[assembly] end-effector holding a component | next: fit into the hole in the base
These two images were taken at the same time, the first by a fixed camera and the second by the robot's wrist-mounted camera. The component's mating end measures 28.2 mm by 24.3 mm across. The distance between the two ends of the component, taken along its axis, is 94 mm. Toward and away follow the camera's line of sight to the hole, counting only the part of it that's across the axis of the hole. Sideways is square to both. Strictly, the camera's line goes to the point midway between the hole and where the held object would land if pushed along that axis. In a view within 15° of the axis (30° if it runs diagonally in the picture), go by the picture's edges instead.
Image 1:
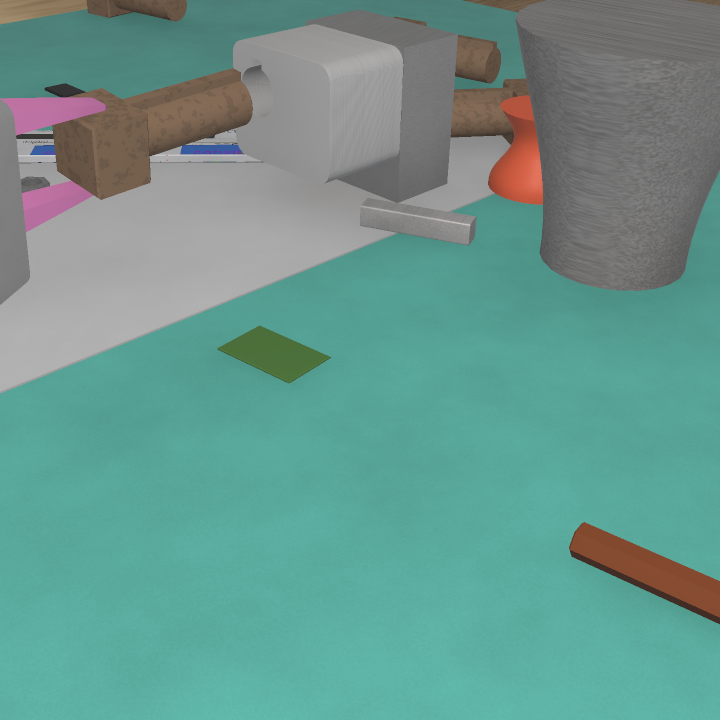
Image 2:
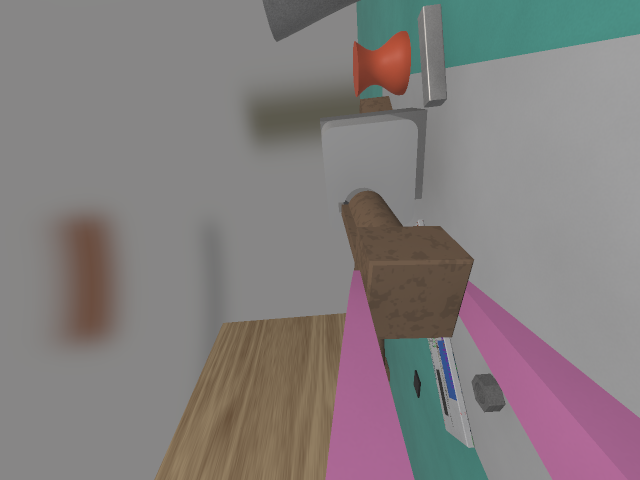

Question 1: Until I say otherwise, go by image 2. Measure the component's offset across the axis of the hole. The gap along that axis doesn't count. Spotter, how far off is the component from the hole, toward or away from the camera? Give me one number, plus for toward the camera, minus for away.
+3.0 mm
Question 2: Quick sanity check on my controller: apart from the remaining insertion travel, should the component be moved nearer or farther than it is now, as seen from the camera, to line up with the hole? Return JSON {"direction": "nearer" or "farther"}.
{"direction": "farther"}
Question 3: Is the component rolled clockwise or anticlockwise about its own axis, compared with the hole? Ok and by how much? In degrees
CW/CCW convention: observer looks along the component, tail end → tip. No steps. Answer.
Clockwise, 6.0°
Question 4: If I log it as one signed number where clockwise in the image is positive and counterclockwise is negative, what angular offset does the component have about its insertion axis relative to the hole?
6.0°
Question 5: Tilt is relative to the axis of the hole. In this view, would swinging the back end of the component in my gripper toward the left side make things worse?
No
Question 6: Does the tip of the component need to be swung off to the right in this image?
Yes.
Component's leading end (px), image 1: [236, 101]
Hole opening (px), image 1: [257, 92]
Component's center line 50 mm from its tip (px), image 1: [154, 126]
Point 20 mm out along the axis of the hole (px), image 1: [226, 100]
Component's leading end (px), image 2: [366, 209]
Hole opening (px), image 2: [362, 205]
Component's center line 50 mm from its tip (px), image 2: [384, 245]
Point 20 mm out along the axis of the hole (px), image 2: [366, 216]
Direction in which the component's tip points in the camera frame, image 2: [-0.03, -0.45, 0.89]
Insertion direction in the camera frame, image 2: [0.00, -0.46, 0.89]
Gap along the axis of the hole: 16.4 mm
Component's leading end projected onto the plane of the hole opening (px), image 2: [362, 200]
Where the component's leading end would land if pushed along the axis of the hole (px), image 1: [261, 94]
